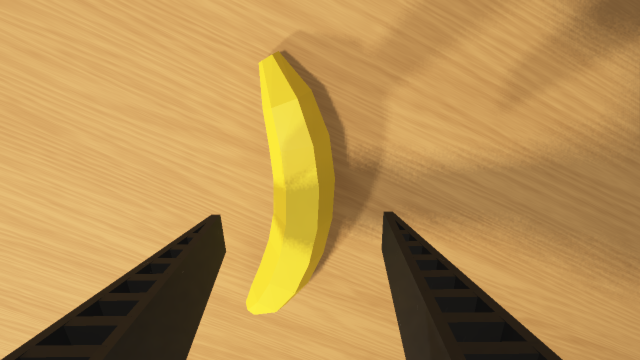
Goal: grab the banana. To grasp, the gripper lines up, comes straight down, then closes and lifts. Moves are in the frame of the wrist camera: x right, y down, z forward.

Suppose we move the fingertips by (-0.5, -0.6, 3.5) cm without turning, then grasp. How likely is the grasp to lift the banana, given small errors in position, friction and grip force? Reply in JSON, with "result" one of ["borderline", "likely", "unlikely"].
{"result": "likely"}
